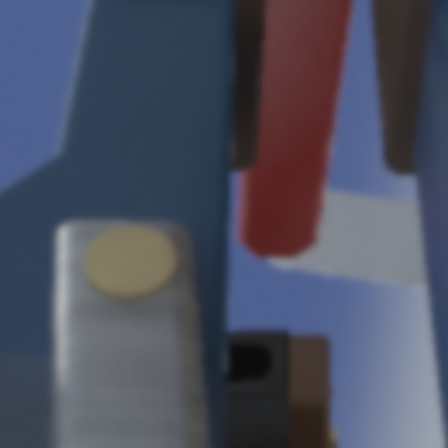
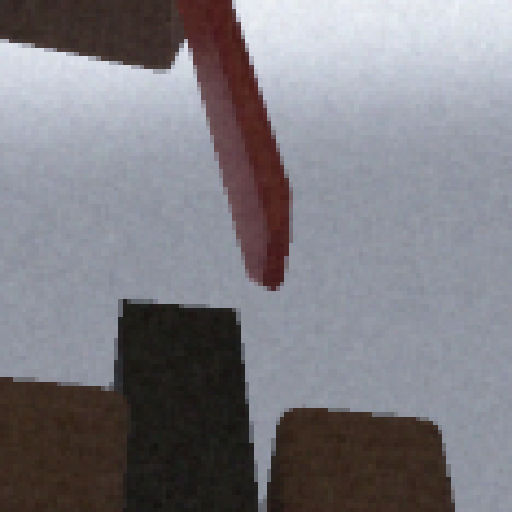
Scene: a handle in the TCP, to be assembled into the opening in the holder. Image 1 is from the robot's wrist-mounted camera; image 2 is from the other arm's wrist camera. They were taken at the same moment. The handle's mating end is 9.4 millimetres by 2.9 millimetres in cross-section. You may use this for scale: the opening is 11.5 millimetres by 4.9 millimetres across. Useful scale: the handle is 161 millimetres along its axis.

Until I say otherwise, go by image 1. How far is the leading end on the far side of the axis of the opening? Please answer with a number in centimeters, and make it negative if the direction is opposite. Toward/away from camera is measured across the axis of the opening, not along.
0.8
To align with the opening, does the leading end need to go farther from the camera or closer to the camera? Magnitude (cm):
0.8 cm closer
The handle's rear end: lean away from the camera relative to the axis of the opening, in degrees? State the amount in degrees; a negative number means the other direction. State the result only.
-5
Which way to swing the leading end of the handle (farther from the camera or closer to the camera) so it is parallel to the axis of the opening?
Closer
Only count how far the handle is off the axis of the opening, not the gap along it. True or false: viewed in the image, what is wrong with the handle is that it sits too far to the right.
True
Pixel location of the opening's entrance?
(224, 362)
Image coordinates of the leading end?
(276, 251)
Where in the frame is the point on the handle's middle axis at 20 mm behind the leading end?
(284, 169)
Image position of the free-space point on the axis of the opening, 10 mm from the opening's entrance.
(221, 321)
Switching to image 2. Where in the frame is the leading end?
(276, 259)
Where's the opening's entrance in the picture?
(169, 390)
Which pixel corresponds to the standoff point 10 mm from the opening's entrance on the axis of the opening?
(165, 327)
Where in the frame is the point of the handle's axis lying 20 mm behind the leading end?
(243, 142)
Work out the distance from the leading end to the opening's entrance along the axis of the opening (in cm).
1.1
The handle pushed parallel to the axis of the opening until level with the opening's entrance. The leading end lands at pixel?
(286, 327)
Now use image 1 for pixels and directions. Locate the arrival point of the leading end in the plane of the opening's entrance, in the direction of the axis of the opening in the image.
(277, 298)
